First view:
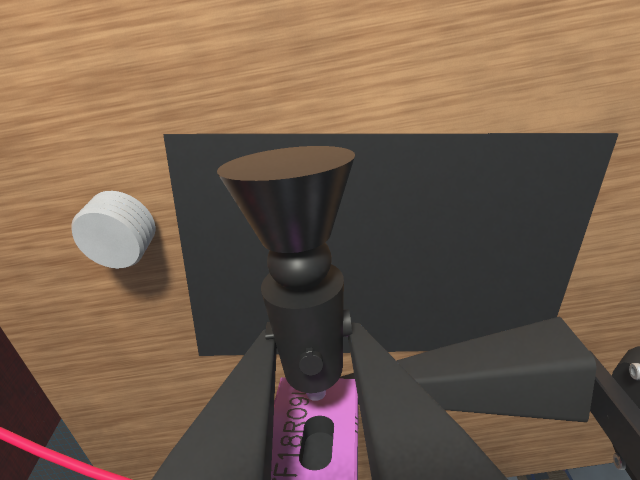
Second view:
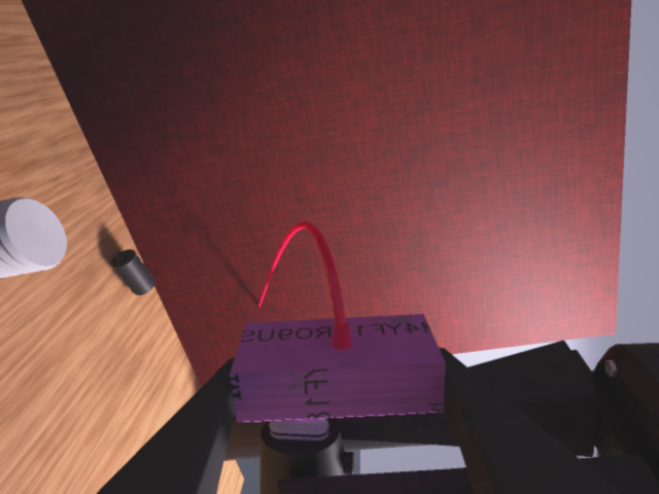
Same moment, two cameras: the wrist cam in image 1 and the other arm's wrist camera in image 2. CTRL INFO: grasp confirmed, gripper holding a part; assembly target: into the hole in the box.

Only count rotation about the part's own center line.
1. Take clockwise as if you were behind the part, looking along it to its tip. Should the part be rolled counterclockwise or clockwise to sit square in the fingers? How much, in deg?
0 deg
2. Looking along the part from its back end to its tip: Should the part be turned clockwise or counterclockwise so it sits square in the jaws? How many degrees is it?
0 deg
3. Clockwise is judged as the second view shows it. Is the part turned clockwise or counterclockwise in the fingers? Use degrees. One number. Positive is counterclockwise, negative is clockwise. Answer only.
0
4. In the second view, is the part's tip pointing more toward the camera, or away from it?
Toward
